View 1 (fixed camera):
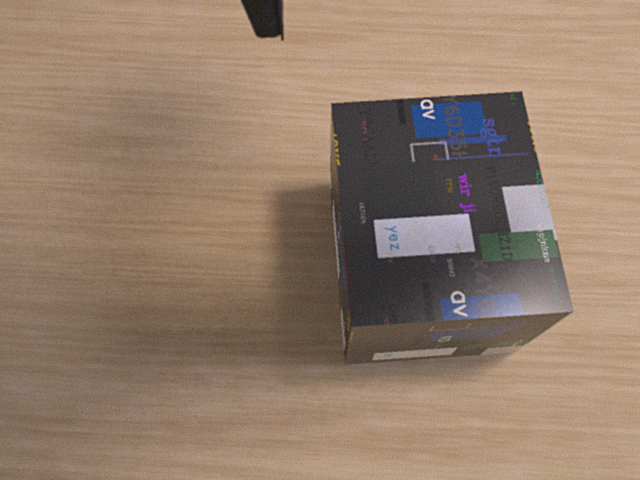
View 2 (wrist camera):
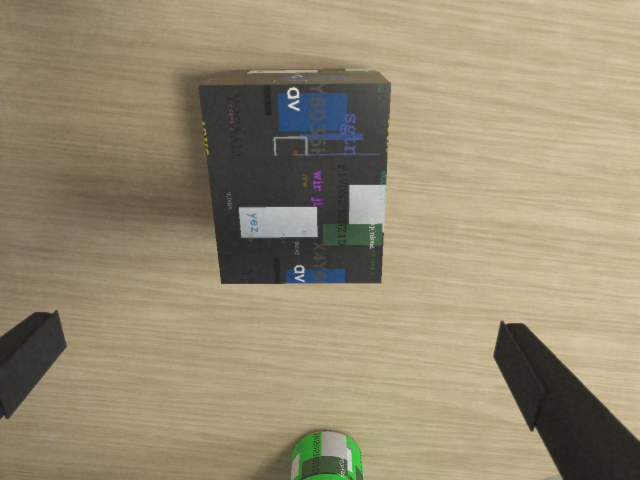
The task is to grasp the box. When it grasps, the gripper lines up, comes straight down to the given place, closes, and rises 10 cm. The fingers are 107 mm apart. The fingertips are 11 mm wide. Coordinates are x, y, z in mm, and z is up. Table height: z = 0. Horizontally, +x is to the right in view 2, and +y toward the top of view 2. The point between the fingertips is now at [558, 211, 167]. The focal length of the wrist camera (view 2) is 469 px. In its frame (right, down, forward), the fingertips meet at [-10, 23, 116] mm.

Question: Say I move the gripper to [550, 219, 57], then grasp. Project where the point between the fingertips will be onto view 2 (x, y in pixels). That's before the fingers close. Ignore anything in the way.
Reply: [281, 173]

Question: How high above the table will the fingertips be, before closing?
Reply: 57 mm

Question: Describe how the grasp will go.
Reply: It's held firmly, and lifts cleanly.

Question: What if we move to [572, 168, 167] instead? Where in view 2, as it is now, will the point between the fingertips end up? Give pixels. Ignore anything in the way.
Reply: [333, 458]

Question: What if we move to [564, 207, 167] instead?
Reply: [303, 346]

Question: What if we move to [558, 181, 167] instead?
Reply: [283, 423]

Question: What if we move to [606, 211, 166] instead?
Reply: [473, 331]
